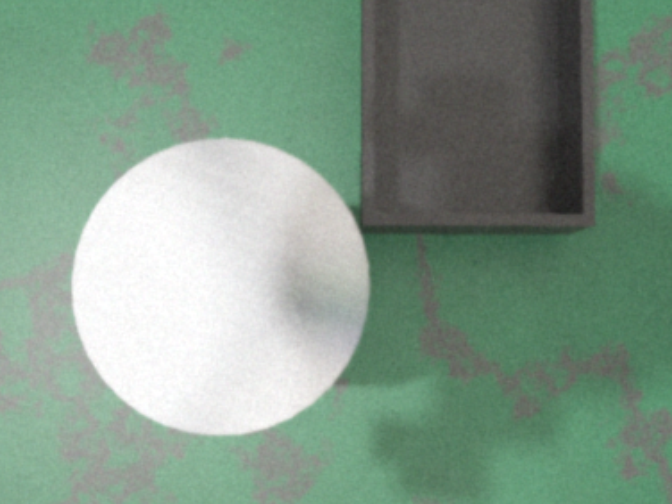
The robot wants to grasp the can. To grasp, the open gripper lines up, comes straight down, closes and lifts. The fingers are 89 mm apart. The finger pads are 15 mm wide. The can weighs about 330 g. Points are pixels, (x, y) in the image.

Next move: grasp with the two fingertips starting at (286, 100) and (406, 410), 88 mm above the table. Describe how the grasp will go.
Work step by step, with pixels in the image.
Way in: clear.
The fingers overlap it by 34 mm from their tips.
They meet a corner or a slope.
That's too steep for friction to hold.
Answer: It slips out as the fingers close.
